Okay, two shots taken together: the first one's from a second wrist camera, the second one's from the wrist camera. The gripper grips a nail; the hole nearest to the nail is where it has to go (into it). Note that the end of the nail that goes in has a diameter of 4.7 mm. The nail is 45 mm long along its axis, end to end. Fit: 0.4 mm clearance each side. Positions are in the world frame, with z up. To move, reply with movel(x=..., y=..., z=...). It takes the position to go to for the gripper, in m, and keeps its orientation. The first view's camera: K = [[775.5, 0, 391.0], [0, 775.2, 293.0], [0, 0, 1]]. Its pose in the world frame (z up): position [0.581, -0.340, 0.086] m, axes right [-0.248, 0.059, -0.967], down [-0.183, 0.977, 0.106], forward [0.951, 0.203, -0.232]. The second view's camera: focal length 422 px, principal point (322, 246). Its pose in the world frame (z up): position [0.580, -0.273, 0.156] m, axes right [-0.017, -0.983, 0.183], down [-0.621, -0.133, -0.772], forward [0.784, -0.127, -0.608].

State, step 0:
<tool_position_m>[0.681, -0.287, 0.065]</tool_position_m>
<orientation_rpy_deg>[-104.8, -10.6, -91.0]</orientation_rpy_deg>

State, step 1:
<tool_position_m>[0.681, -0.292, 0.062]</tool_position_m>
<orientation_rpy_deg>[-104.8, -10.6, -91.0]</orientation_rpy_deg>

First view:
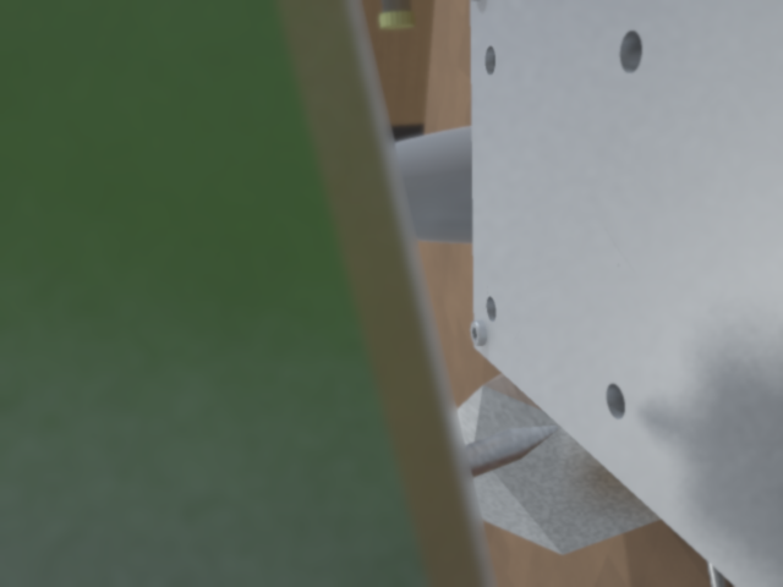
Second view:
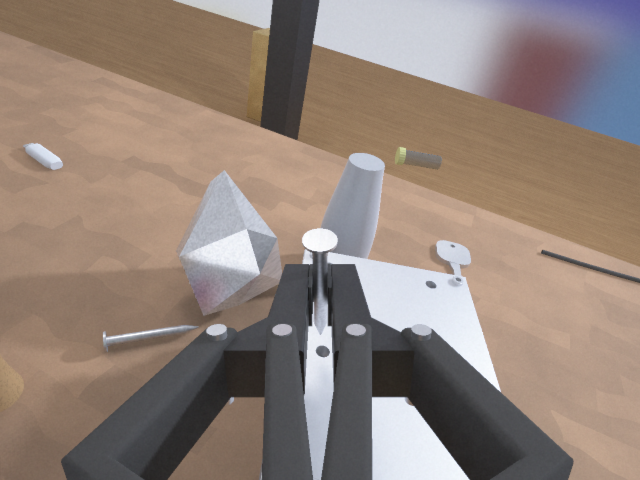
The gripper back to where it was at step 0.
movel(x=0.681, y=-0.287, z=0.065)
